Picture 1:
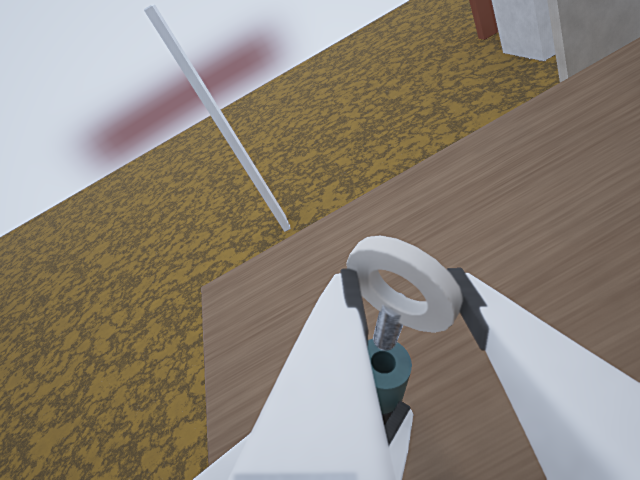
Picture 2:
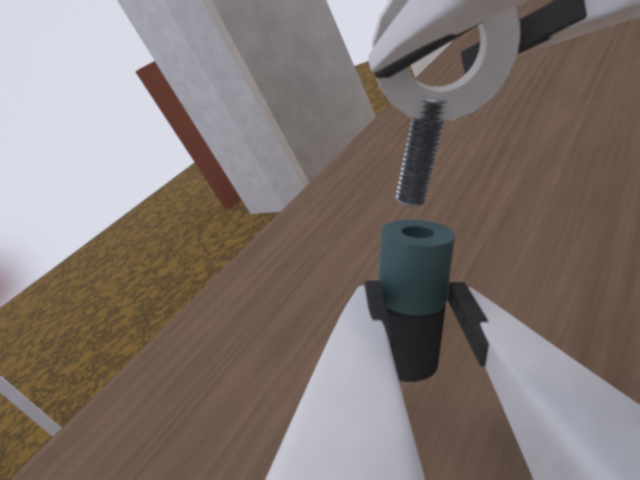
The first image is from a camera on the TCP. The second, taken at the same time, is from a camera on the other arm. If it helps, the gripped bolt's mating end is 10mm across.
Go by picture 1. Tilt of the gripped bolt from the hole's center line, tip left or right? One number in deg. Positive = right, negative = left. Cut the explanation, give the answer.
-2
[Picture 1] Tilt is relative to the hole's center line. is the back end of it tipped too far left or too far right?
right
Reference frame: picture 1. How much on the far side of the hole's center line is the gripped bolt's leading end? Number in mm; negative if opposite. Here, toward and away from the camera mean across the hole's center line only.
+4.7
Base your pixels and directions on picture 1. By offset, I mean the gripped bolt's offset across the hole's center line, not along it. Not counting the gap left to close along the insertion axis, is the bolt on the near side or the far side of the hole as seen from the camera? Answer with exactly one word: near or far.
far
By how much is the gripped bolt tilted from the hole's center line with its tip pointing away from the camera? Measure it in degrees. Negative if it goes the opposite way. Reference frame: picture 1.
+10
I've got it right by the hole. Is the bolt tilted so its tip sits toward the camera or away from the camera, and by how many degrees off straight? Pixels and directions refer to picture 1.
Tip away from the camera, 10°
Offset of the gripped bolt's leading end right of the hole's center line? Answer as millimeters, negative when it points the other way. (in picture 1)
-1.2
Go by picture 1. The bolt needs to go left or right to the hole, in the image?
Right
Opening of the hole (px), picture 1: [383, 362]
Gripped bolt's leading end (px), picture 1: [384, 339]
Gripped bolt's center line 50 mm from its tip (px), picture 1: [402, 281]
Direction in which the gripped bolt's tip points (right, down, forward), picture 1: [0.00, 0.56, 0.83]
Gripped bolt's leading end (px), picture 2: [409, 200]
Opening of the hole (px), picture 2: [417, 231]
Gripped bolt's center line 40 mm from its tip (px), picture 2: [437, 74]
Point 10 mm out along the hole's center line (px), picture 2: [420, 203]
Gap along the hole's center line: 9.6 mm
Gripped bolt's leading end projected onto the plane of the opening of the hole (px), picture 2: [407, 227]
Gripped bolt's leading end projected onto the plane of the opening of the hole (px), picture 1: [382, 351]
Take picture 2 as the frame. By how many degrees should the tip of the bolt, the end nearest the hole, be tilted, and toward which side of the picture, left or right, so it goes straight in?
7° to the right
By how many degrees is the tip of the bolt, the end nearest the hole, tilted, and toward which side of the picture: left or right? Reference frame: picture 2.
7° to the left
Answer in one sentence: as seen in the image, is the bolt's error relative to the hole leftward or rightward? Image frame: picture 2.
Its error is leftward.
